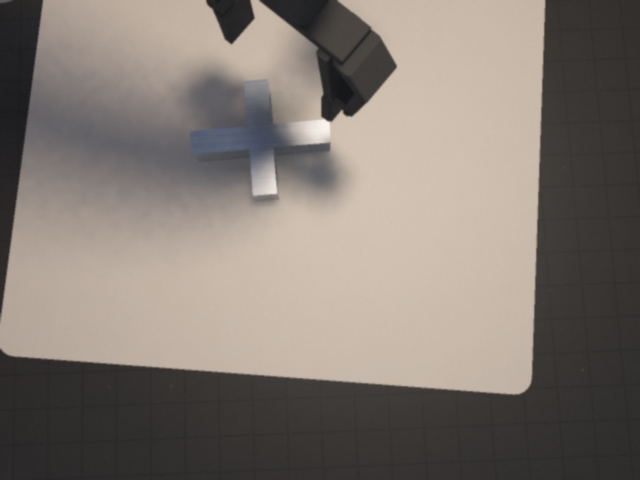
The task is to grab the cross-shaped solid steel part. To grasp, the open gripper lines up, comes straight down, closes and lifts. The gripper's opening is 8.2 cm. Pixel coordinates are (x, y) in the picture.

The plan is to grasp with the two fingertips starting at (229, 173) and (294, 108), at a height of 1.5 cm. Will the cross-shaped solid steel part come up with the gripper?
Yes
